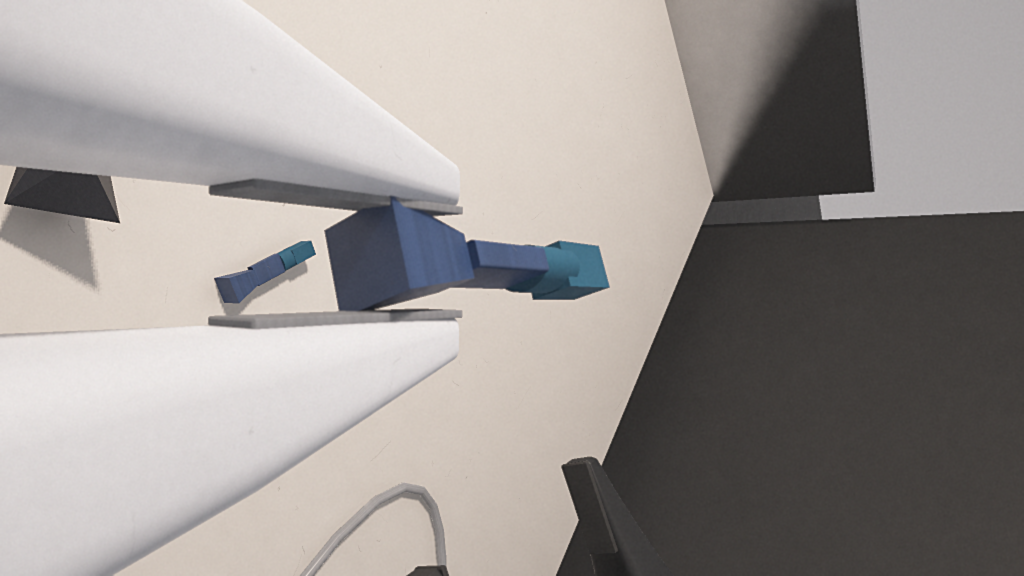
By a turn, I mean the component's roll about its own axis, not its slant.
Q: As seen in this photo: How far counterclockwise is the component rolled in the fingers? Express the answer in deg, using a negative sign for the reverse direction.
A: 18
